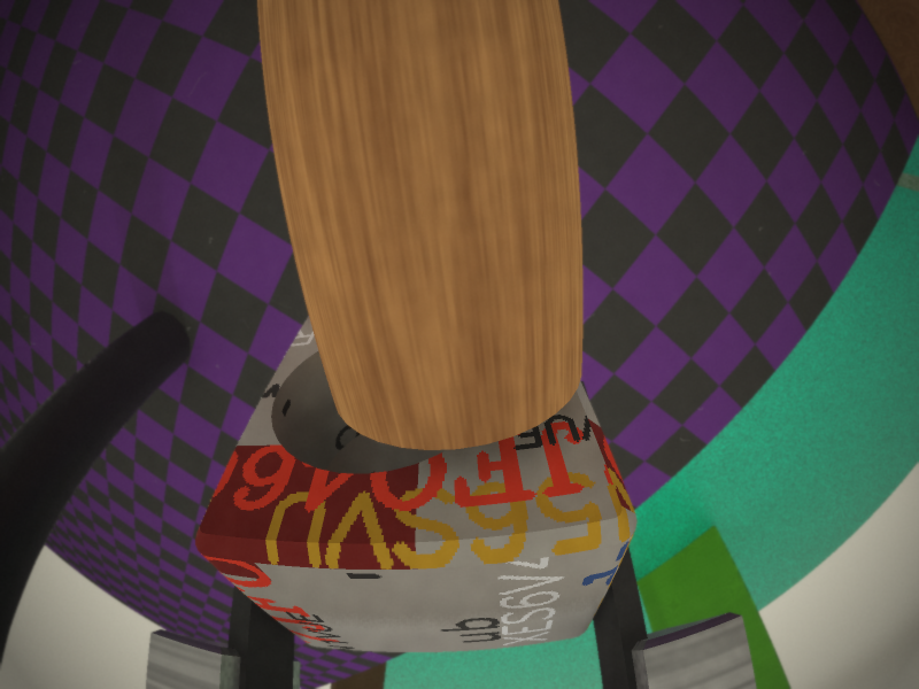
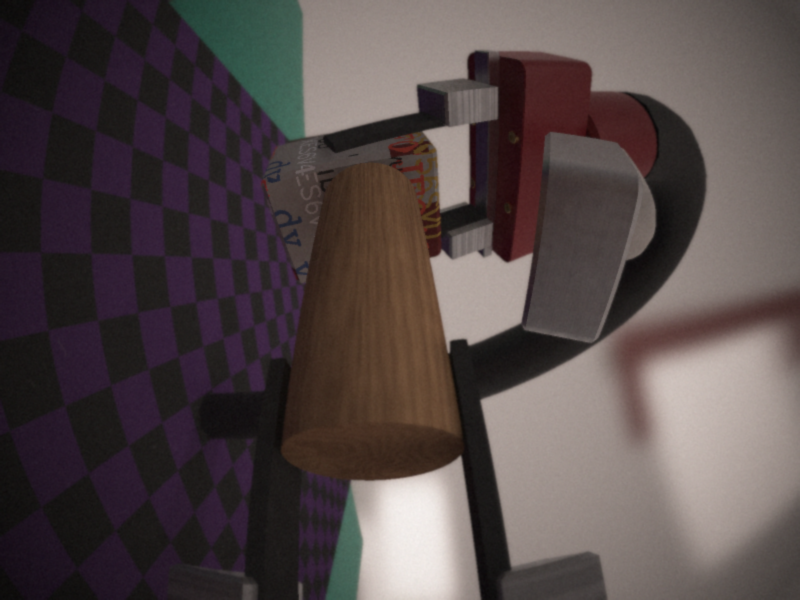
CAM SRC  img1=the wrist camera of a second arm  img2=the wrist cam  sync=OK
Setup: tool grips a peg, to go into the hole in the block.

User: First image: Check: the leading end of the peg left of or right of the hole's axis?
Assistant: Right

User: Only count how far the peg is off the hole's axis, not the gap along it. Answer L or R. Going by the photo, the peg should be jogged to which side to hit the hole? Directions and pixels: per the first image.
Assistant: L

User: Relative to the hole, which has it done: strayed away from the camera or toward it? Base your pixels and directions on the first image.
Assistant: toward

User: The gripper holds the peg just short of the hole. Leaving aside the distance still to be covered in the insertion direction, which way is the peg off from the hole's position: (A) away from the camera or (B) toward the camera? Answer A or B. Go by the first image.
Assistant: B

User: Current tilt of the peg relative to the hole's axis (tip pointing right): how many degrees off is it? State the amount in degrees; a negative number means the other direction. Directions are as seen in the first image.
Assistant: -1

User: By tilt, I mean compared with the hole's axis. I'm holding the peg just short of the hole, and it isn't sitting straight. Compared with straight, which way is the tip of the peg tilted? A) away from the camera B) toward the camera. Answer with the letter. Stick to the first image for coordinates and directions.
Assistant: B
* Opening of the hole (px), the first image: (381, 382)
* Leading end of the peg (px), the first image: (455, 368)
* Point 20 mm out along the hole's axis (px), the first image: (348, 244)
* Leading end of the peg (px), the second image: (370, 205)
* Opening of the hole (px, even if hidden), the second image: (368, 228)
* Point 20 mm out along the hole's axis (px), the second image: (374, 262)
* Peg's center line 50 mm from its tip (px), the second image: (370, 318)
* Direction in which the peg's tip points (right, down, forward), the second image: [-0.06, -0.72, 0.70]
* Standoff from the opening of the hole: 3 mm
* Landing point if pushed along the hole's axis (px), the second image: (369, 202)
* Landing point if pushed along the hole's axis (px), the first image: (457, 384)
